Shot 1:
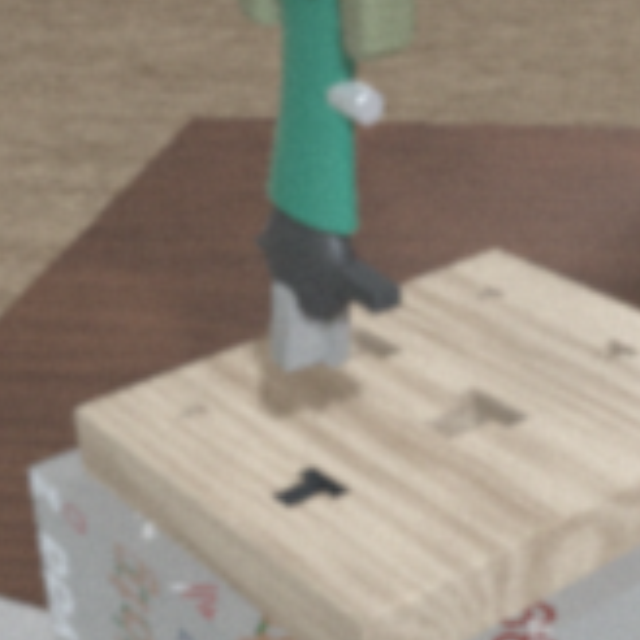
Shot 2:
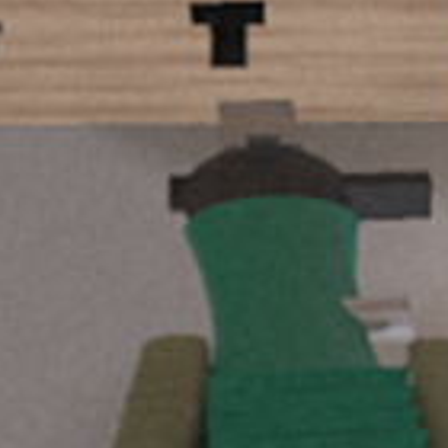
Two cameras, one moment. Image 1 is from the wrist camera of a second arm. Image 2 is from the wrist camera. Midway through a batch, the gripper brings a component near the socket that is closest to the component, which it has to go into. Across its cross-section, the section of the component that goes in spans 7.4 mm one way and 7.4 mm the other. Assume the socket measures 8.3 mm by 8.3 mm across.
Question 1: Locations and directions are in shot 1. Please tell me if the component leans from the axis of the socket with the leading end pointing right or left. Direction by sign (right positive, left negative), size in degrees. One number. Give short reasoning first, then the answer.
Leading end at [304, 358]
30 mm back along its center line: [315, 121]
If it were straight, that would be at [286, 118]
The difference has a component of 28.5 px right
At about 9.03 px/mm, that's 28.5 / 9.03 = 3.2 mm
Its back end leans asin(3.2 / 30) = 6° that way, so its leading end points left
So: -6
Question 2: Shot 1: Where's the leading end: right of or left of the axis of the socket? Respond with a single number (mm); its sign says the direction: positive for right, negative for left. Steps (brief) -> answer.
Leading end at [304, 358], socket at [306, 490]
Gap along the axis ≈ 19.9 mm
Pushed straight in, it lands at [315, 503]
Its miss has a component of 8.2 px right
Scale that way ≈ 8.13 px/mm
Offset = 8.2 / 8.13 = 1.0 mm
So: +1.0
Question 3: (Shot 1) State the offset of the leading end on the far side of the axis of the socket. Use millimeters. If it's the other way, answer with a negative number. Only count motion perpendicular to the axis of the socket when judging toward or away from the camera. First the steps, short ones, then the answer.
Shot 1: leading end at [304, 358], socket at [306, 490]
Shot 2: leading end at [254, 132], socket at [228, 35]
Let g be the gap along the axis, d the offset away from shot 1's camera, and s the offset to the right in shot 1
s ≈ 1.0 mm
In shot 1 it looks 15.2 mm out along the axis: 0.85 g + 0.53 d = 15.2
In shot 2 it looks 3.3 mm across the axis (right is positive): -0.88 d + 0.47 s = 3.3
Solving: g = 19.9 mm, d = -3.2 mm
So: -3.2
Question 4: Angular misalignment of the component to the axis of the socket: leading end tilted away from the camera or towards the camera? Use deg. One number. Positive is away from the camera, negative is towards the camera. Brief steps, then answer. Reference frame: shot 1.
Leading end at [304, 358]
30 mm back along its center line: [315, 121]
If it were straight, that would be at [286, 118]
The difference has a component of 3.7 px towards the camera
At about 2.94 px/mm, that's 3.7 / 2.94 = 1.3 mm
Its back end leans asin(1.3 / 30) = 2° that way, so its leading end points away from the camera
So: +2
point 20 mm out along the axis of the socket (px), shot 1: [295, 346]
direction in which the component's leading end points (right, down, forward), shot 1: [-0.06, 0.91, 0.40]
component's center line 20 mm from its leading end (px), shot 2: [271, 231]
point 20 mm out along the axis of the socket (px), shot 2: [221, 125]
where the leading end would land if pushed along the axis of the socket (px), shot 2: [257, 42]
